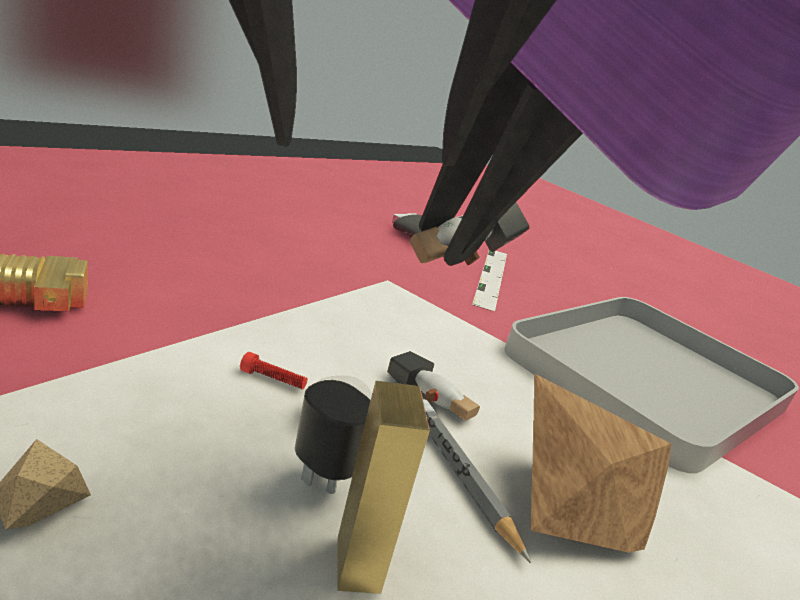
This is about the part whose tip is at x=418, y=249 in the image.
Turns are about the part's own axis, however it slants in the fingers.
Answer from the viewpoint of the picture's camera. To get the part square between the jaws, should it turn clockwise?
No

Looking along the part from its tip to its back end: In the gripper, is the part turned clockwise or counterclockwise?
Clockwise

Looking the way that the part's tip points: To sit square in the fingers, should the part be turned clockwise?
Yes
